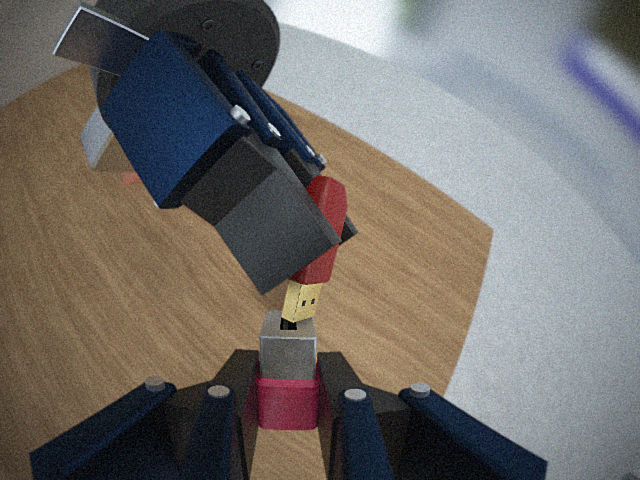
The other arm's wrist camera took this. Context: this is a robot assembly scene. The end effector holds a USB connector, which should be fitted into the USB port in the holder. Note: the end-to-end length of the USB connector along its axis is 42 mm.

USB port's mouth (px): x=288, y=322
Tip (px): x=298, y=317
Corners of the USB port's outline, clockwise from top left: x=281, y=315, x=296, y=315, x=296, y=330, x=279, y=329
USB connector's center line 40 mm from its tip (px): x=329, y=187
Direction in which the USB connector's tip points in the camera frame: [-0.24, 0.97, 0.04]
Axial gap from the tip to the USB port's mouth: 1 mm
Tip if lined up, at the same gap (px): x=288, y=318
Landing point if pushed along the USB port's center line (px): x=297, y=321
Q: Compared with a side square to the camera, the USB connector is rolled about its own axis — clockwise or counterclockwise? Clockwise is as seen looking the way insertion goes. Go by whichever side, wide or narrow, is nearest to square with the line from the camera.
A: Clockwise
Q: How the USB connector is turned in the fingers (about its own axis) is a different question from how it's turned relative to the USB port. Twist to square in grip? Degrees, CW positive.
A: -13.8°
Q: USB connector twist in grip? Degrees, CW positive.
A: +13.8°
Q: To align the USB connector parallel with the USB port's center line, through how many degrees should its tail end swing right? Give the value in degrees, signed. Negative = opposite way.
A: -11.2
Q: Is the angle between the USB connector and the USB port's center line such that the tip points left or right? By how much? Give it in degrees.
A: Left, 11.2°
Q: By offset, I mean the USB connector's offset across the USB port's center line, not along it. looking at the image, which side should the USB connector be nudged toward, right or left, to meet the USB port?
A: left
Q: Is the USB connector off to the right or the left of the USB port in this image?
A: The right
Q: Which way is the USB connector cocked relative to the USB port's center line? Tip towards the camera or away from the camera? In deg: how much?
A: Towards, 0.2°
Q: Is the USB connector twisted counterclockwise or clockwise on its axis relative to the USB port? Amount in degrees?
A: Clockwise, 35.1°
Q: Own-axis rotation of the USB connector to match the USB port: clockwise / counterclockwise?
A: Counterclockwise
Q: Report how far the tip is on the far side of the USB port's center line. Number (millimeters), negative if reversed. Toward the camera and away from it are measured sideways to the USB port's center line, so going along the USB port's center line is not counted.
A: 1
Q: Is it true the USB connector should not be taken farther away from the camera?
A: Yes
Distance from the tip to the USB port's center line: 3 mm
